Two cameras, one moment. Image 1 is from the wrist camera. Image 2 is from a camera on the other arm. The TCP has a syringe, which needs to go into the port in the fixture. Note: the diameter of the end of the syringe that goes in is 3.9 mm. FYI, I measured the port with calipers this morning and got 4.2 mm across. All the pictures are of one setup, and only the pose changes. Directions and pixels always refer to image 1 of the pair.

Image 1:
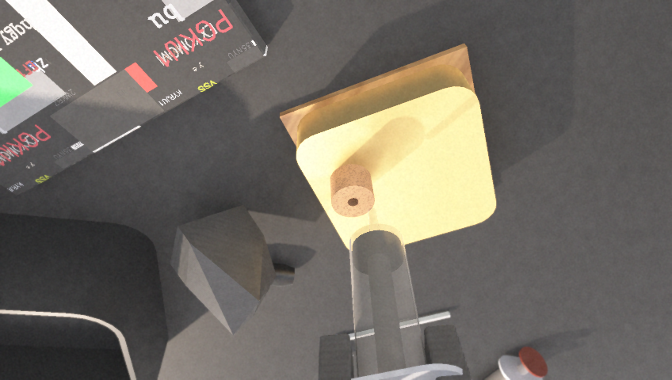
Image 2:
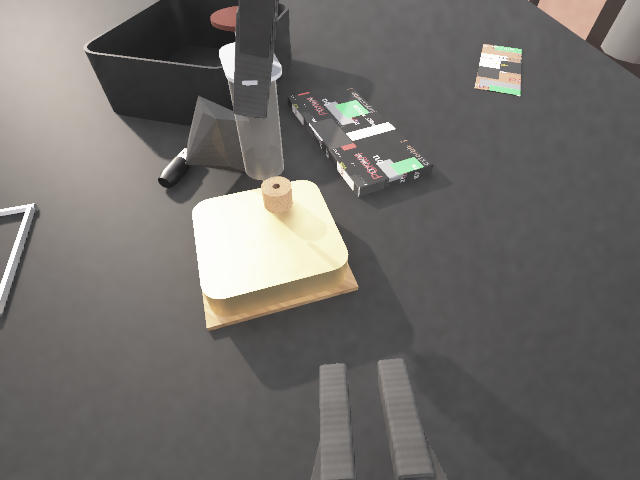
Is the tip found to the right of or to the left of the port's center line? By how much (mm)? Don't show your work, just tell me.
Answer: 6.7 mm right
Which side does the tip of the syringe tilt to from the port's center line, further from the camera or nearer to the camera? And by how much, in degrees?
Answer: 0°
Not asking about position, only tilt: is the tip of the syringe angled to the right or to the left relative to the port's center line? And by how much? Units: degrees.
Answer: 2° right

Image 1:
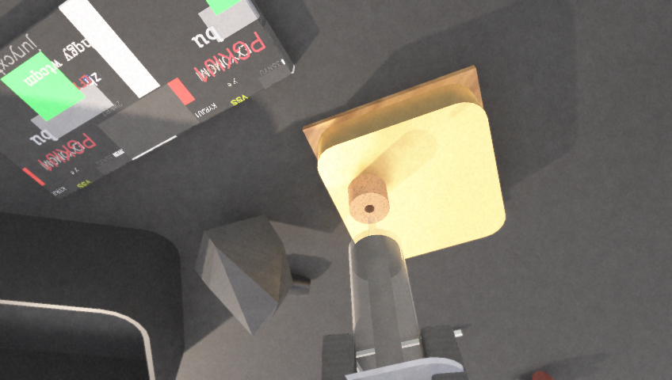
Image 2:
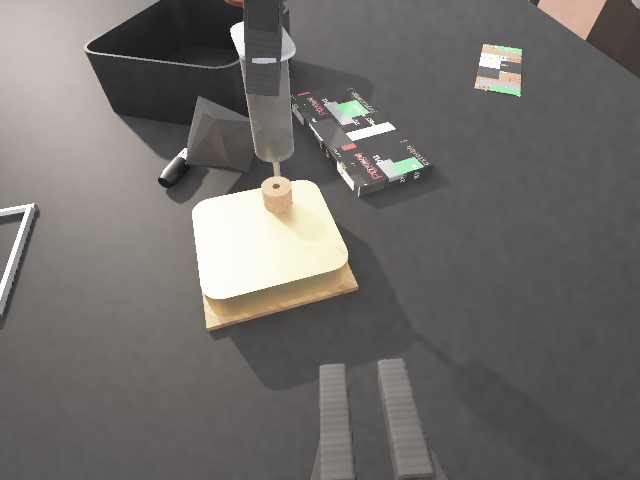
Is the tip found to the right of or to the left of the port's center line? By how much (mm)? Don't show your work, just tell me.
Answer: 0.3 mm right
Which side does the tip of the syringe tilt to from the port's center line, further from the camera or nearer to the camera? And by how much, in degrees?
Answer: 0°
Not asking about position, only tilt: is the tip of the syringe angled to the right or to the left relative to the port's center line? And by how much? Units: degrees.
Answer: 0°

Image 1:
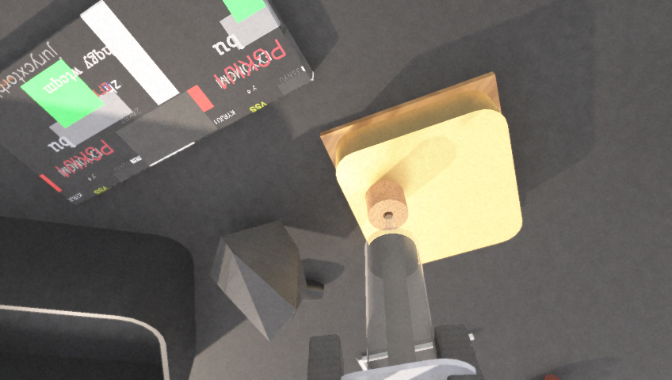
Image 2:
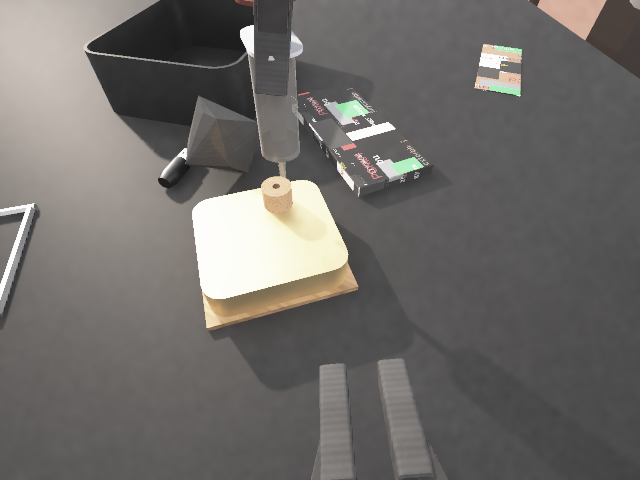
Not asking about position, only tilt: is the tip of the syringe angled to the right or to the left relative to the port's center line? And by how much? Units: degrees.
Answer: 3° right
